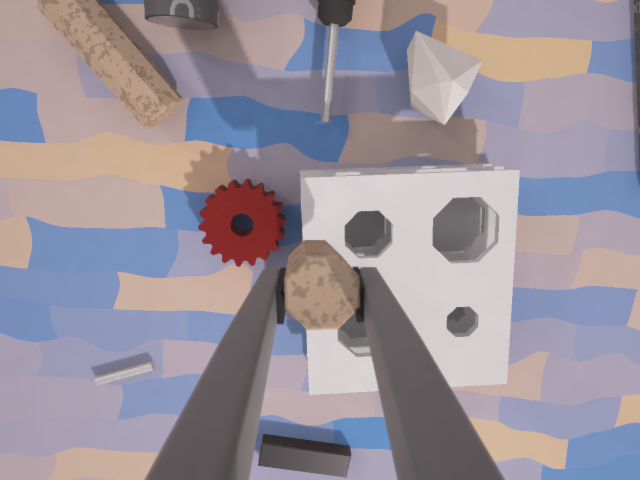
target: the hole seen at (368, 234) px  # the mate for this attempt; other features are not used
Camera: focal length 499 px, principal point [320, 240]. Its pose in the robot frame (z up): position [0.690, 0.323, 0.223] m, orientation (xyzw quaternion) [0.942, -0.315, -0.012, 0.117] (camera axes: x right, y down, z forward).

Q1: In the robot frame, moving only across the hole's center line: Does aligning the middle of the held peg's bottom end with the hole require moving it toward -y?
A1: Yes

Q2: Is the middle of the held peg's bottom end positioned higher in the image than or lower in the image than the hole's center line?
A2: Lower

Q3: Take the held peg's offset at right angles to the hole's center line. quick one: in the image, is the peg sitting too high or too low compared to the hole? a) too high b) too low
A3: b

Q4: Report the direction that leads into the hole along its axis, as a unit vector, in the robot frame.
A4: [0.00, 0.00, -1.00]

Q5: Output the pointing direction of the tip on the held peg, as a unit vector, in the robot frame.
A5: [-0.09, -0.13, -0.99]

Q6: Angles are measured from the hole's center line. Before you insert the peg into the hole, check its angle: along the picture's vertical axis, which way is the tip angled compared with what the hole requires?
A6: Down
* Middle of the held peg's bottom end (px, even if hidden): [314, 265]
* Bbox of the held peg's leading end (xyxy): [290, 241, 338, 289]
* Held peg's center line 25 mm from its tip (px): [316, 272]
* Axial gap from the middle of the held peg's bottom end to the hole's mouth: 17 mm
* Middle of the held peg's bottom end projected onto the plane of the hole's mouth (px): [313, 255]
